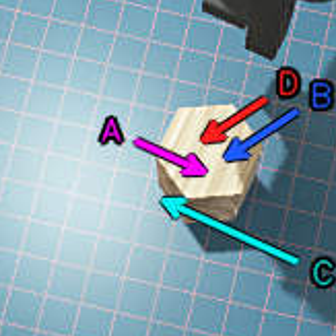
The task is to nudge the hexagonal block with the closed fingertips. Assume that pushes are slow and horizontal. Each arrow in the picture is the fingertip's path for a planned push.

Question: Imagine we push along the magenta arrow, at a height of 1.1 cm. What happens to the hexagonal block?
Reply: It slides along with almost no turn.
